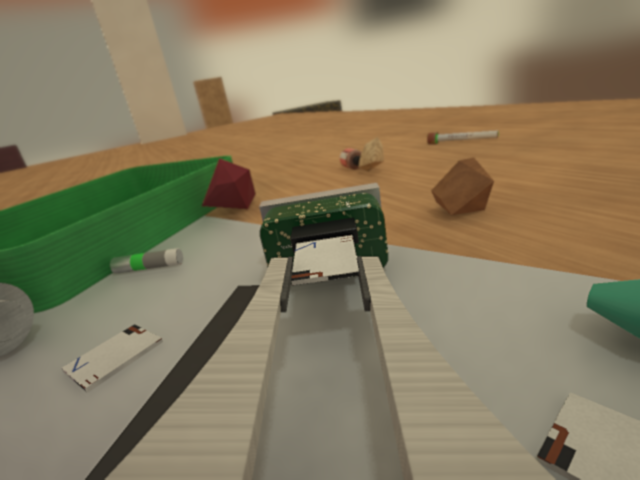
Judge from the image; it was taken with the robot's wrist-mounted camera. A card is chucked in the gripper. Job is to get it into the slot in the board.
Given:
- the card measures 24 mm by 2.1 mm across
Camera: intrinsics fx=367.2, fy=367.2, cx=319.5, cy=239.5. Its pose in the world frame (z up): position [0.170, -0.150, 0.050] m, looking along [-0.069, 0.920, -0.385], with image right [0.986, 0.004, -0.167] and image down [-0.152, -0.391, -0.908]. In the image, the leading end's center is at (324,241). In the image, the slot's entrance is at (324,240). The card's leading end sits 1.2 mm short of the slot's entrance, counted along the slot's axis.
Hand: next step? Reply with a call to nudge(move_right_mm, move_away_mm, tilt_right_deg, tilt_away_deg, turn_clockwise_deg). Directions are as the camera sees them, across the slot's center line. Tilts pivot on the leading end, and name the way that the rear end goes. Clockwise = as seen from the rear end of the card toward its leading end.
nudge(0.0, 0.2, 0, 0, 0)
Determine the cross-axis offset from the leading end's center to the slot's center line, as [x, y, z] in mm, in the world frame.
[0.0, 0.0, -0.2]
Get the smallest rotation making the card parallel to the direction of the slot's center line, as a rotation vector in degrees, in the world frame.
[0, 0, 0]
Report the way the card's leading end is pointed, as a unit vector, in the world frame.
[0.00, 1.00, 0.01]
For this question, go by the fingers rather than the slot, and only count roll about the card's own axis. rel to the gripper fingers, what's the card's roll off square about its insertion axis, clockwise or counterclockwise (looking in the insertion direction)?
counterclockwise
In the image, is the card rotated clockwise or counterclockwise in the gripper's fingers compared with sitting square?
counterclockwise
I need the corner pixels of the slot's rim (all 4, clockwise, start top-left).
(296,242), (352,233), (353,239), (297,247)
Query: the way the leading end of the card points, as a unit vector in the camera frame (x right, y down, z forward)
[0.01, -0.40, 0.92]
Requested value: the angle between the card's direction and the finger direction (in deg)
0
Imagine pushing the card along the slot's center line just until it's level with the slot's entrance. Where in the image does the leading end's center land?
(324,240)
